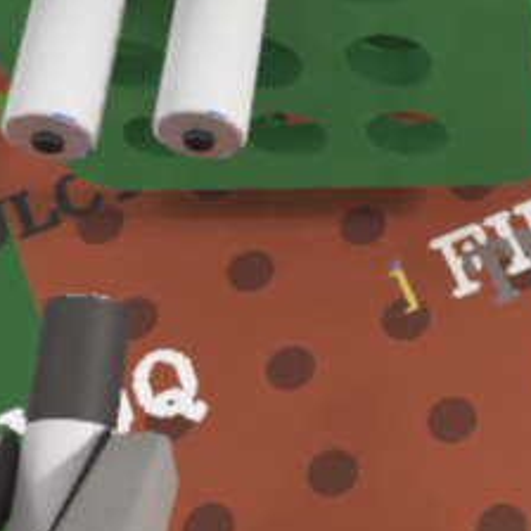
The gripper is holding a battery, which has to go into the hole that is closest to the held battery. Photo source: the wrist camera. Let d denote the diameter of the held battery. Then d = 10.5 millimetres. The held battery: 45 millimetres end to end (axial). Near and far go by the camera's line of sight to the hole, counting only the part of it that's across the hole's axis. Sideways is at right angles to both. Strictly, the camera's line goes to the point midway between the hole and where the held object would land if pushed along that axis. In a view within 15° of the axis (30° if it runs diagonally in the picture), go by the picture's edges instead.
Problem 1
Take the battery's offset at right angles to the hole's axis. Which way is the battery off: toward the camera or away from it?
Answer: Away from the camera, 2.5 mm.

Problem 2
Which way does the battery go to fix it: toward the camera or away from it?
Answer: Toward the camera, 2.5 mm.

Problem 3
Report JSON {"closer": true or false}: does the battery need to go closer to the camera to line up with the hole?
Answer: {"closer": true}

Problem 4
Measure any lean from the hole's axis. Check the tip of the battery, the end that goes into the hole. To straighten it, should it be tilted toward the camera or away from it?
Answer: Away from it

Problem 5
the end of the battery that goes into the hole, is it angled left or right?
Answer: left

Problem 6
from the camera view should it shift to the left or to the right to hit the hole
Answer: to the left
